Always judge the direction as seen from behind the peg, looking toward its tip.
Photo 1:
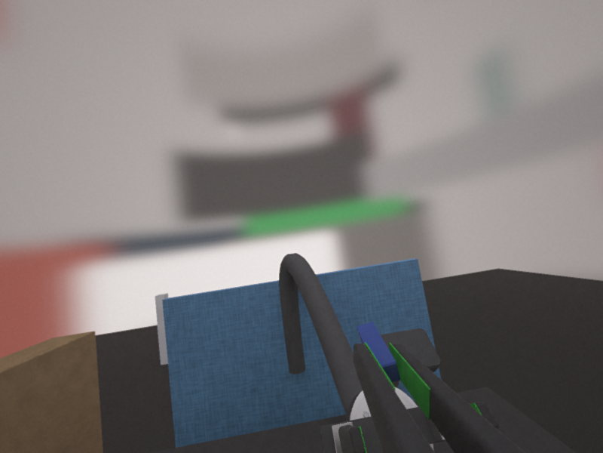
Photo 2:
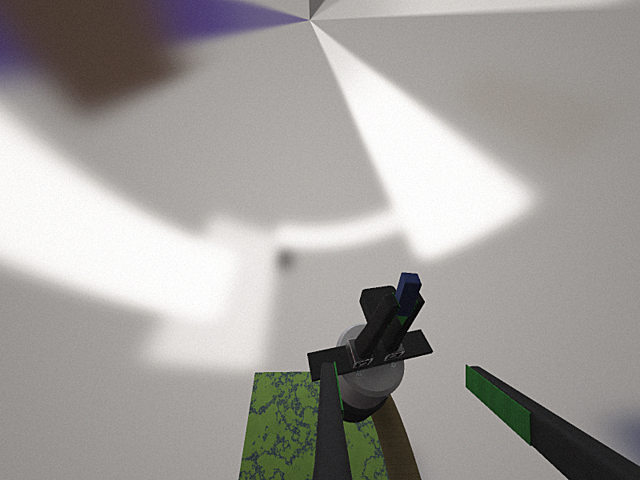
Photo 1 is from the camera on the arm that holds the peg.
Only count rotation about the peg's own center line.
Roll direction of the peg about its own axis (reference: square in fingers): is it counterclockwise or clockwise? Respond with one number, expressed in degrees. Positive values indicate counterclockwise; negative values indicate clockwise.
20

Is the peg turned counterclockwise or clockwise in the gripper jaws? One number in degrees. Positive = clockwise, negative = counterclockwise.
-20

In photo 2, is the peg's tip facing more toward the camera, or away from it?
toward
